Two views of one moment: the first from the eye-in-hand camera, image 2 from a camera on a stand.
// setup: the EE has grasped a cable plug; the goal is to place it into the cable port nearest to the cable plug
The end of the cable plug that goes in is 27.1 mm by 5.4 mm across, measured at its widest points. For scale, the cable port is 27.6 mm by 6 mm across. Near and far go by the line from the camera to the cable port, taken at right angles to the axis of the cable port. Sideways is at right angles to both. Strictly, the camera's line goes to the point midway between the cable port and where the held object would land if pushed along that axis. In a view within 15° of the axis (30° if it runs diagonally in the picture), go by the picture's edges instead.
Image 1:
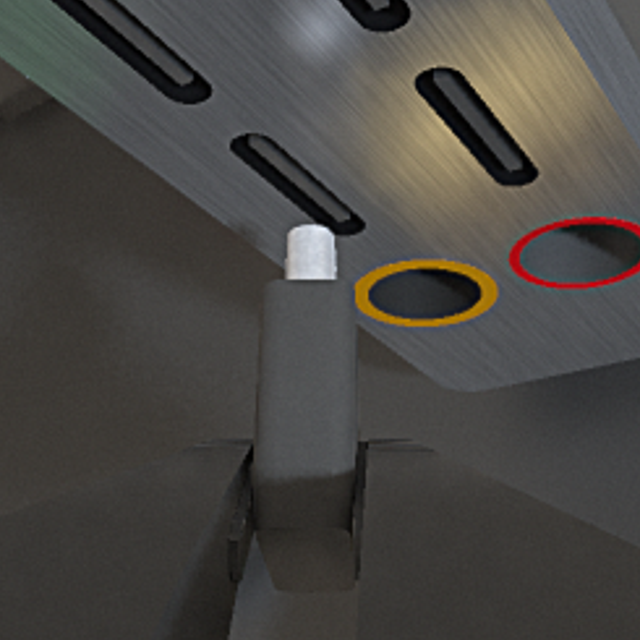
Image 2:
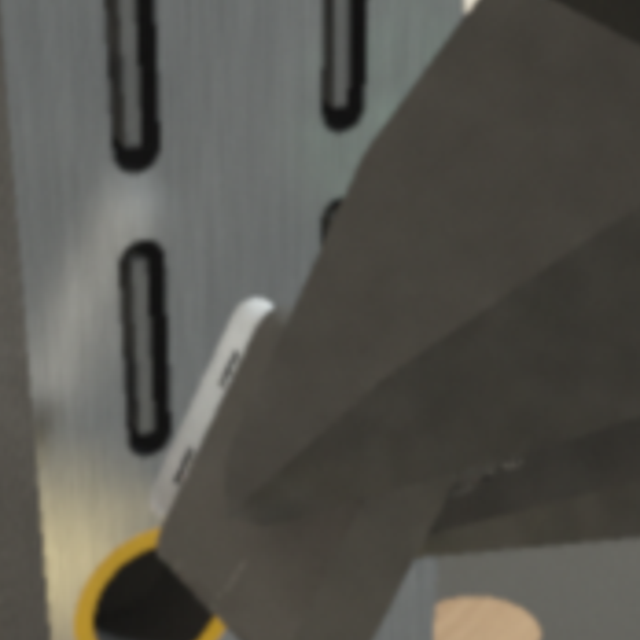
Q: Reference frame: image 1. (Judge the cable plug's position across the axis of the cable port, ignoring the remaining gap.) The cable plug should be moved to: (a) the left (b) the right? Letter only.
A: a

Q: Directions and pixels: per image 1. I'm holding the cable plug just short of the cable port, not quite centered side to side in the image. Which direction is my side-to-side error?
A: Rightward.

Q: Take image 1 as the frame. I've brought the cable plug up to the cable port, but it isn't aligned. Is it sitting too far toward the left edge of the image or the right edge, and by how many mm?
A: The right edge, 2.1 mm

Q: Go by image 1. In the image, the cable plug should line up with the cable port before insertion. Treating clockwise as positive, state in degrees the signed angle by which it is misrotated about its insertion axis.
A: +29.2°

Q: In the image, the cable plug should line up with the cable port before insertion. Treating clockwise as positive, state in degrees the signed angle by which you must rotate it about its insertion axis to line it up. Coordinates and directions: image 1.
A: -29.2°
